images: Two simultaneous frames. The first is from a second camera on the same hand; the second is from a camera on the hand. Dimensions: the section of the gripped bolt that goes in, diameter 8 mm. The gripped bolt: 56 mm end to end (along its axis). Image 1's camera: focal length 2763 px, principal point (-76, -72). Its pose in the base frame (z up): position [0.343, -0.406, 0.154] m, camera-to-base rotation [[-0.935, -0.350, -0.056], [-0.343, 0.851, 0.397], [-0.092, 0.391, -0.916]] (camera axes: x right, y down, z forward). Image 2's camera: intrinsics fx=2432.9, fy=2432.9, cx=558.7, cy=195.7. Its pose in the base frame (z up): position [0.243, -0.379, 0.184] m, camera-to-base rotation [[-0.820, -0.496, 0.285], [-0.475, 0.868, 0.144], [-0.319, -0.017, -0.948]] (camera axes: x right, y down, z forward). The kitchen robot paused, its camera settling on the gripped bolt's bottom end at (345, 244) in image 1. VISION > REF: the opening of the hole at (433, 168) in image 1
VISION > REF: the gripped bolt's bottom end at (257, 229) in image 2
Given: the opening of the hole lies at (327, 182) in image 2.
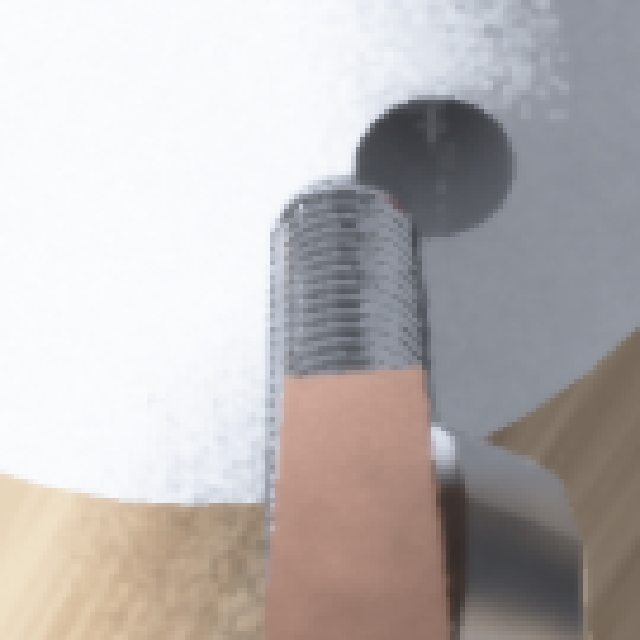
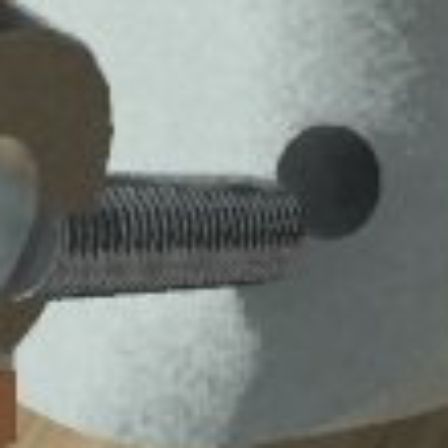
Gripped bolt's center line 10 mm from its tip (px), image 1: (349, 349)
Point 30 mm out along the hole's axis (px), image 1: (489, 504)
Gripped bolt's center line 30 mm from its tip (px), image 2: (24, 236)
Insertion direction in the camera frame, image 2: [0.32, 0.02, 0.95]
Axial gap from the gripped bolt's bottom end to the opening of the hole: 1 mm
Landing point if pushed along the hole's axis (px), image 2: (263, 230)
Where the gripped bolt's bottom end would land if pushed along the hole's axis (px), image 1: (344, 235)
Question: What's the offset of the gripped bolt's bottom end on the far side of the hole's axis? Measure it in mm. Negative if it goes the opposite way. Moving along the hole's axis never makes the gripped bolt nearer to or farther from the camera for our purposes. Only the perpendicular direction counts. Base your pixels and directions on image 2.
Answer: 5
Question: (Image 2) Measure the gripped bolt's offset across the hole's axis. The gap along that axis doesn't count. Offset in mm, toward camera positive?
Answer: -5 mm
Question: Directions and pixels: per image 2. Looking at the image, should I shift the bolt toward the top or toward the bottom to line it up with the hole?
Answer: Shift it toward the top of the image.
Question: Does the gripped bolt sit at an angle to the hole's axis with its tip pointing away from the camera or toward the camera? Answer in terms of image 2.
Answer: Toward
